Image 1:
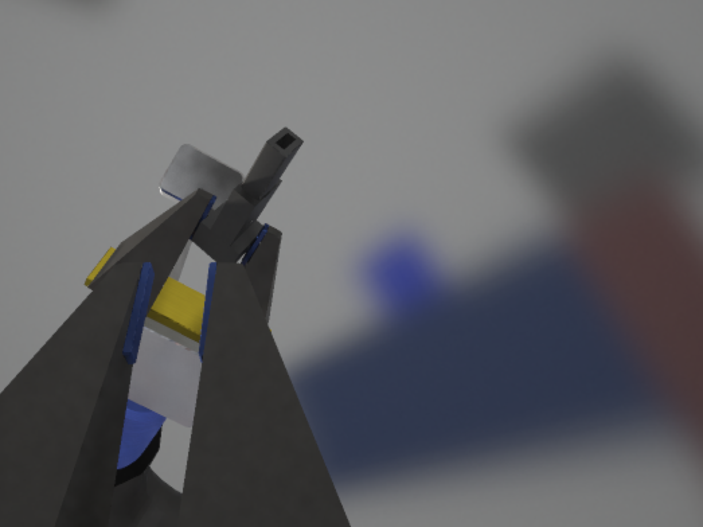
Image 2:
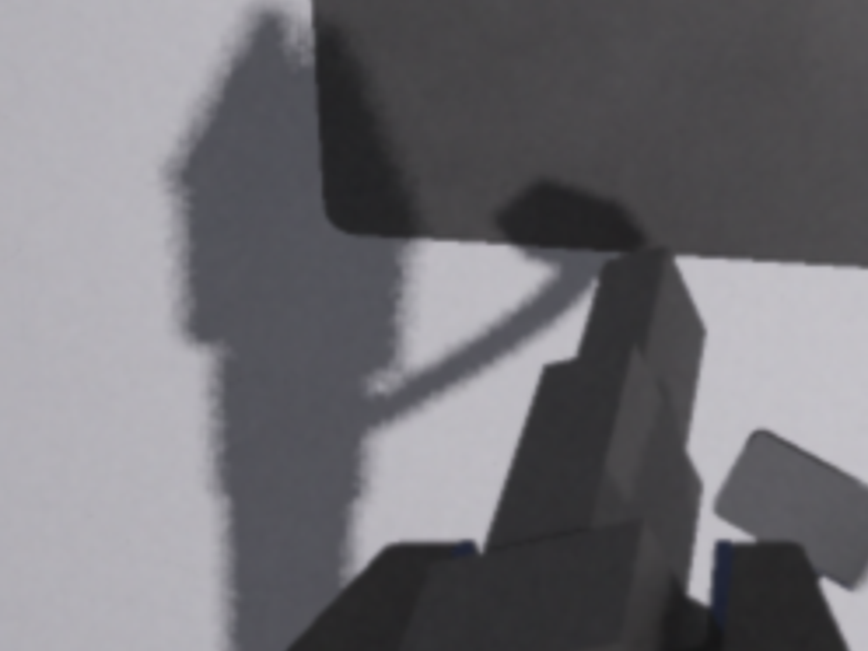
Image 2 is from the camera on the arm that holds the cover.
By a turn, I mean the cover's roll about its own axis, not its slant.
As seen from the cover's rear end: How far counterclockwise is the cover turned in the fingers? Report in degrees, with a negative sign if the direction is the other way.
+16.4
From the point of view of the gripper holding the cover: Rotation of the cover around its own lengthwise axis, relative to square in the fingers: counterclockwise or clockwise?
Counterclockwise
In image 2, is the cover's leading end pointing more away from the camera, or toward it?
Away
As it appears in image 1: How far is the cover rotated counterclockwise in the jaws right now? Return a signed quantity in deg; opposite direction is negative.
-16.4
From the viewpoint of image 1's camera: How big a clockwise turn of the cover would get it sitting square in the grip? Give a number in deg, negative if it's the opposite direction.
-16.4
